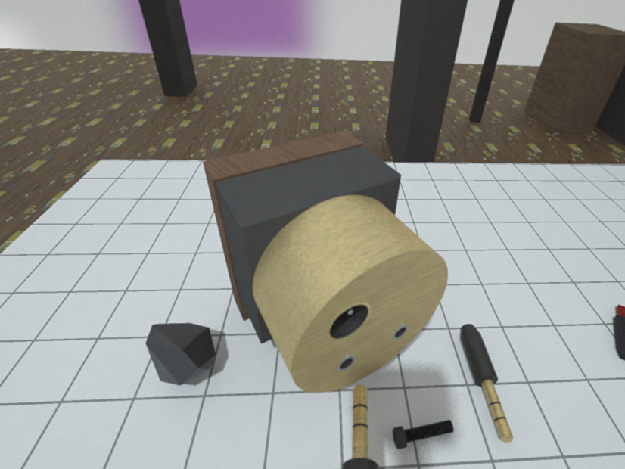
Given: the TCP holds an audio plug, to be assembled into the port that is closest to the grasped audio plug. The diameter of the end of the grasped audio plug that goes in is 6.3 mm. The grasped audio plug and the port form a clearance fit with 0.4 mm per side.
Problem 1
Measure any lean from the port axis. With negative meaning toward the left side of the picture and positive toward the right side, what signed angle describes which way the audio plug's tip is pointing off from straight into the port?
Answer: +29°
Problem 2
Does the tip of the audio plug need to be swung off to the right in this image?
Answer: No.
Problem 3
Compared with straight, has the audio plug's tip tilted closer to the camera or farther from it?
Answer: Farther from the camera.
